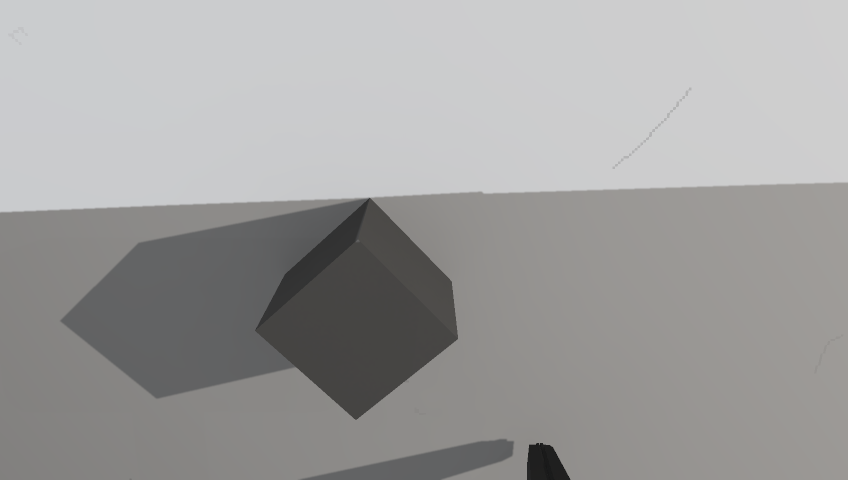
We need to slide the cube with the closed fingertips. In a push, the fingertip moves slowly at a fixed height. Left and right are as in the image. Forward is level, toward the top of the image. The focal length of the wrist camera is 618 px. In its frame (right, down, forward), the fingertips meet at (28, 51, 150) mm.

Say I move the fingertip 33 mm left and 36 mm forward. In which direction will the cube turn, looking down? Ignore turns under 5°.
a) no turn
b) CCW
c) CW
a

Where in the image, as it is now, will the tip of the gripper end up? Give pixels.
(399, 317)
